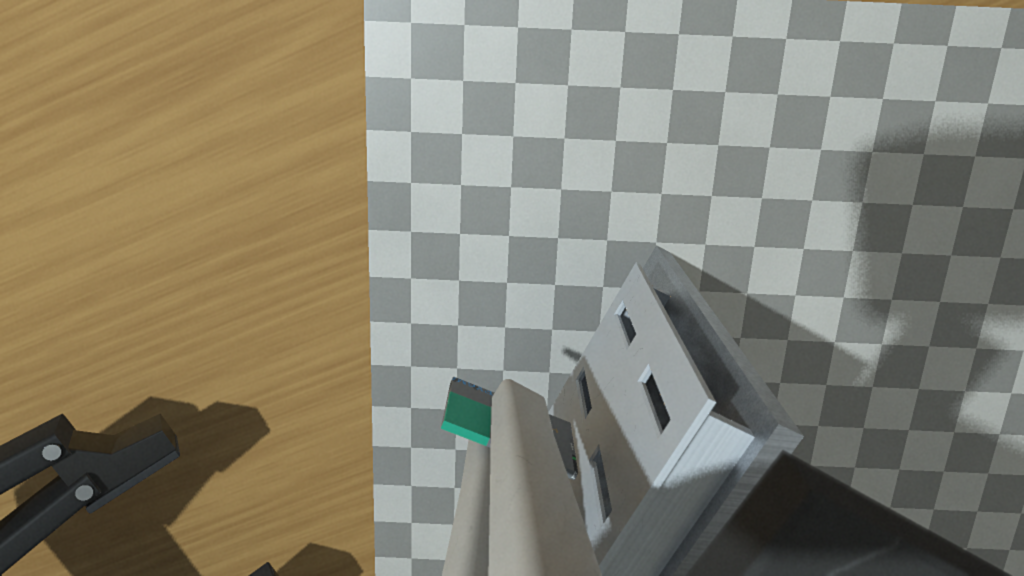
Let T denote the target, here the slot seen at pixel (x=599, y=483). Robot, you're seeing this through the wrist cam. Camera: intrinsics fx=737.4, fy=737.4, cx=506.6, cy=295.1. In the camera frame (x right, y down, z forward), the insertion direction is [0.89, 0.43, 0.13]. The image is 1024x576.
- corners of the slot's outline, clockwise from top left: (598, 446), (610, 510), (601, 525), (590, 459)
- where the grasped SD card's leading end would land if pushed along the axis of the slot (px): (594, 459)
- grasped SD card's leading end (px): (572, 449)

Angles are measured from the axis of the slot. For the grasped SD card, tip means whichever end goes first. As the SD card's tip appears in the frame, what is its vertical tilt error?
Tip tilted up

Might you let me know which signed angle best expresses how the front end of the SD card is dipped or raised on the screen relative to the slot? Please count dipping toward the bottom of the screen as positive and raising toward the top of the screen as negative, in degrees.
-3°
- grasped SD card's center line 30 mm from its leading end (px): (455, 403)

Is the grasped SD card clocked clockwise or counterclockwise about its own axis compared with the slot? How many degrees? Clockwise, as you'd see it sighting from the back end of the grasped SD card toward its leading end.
counterclockwise, 2°

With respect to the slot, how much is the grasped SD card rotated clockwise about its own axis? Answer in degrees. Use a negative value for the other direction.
-2
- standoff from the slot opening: 0.0059 m

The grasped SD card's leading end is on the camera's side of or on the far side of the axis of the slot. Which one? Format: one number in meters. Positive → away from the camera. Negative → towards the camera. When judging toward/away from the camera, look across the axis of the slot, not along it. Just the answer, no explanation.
0.0092

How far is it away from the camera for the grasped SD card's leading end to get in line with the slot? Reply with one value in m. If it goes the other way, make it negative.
-0.0092

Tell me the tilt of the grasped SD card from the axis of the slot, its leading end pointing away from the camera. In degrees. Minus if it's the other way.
-2
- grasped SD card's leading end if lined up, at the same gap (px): (576, 472)
